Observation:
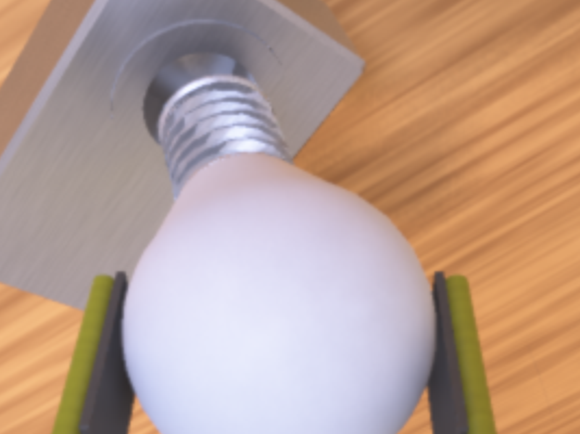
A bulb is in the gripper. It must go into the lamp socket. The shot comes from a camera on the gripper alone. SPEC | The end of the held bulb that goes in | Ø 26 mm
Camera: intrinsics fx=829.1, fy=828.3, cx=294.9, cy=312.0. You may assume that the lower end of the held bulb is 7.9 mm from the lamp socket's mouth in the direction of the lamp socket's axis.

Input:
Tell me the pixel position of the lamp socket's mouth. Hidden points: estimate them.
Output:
(202, 108)

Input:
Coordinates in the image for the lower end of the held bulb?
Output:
(215, 120)

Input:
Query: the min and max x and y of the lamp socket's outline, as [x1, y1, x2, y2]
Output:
[143, 53, 260, 158]

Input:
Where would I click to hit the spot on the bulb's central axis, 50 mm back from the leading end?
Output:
(268, 294)

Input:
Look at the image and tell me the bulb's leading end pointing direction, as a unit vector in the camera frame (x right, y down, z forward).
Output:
[-0.25, -0.77, 0.58]

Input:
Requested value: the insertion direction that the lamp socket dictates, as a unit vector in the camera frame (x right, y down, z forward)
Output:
[-0.25, -0.68, 0.69]

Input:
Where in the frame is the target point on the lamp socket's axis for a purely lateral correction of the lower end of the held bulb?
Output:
(208, 126)

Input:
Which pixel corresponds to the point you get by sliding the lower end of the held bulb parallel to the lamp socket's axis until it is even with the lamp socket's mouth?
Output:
(209, 102)

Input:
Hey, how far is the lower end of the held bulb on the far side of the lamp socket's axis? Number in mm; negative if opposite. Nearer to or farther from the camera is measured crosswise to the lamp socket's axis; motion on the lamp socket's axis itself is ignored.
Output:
-1

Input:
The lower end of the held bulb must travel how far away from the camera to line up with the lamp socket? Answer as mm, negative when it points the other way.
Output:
+1

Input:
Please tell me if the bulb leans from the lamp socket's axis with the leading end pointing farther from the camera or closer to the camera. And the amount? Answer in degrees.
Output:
closer, 8°

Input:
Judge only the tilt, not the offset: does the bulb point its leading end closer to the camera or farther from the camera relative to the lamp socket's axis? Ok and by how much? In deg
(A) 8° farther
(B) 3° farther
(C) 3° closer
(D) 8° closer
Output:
D
